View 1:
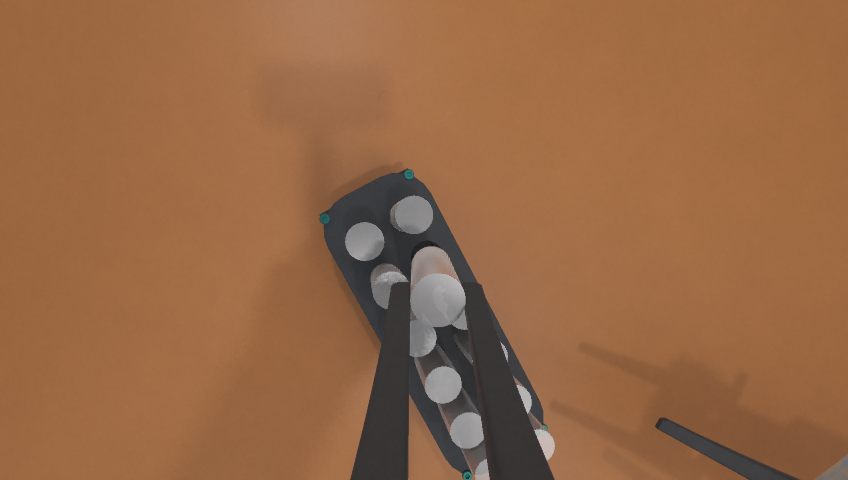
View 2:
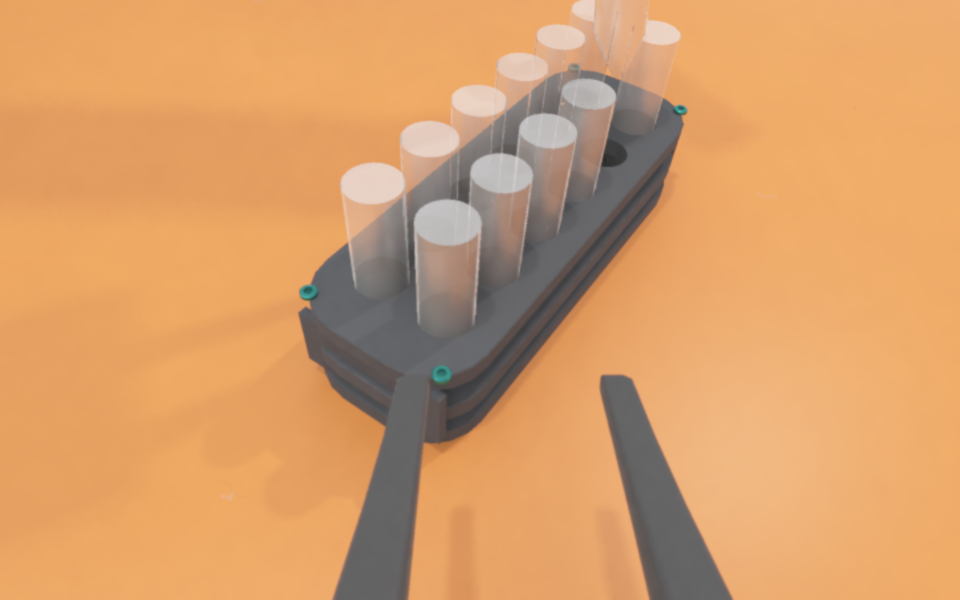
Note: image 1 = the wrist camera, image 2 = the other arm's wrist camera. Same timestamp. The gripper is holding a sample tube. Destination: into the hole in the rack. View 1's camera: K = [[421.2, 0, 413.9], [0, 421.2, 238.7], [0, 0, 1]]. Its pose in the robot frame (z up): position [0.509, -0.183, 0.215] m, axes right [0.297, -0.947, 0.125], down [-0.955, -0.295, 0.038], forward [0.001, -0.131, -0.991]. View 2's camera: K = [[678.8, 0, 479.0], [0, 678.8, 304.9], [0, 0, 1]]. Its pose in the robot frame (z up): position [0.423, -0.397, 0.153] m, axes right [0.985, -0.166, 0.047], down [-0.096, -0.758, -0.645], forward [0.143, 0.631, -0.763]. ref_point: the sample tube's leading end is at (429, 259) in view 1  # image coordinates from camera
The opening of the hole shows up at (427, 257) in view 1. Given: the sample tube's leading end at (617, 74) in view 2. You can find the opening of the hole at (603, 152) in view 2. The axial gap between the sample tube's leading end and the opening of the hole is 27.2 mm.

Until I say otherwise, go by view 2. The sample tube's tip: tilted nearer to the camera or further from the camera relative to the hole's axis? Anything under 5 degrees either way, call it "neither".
neither

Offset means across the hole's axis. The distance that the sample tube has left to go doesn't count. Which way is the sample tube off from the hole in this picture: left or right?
left

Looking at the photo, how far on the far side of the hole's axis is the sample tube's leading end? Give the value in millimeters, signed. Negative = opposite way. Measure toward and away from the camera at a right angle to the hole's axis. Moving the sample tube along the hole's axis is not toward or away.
3.2

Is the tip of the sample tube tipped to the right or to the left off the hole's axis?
right

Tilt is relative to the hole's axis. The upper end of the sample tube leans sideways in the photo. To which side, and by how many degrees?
Left, 9°
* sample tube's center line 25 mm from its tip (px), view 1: (432, 272)
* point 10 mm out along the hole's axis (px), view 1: (430, 258)
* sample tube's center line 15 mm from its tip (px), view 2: (620, 27)
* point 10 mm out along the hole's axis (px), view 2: (609, 127)
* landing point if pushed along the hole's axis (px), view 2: (601, 146)
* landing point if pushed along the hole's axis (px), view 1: (420, 254)
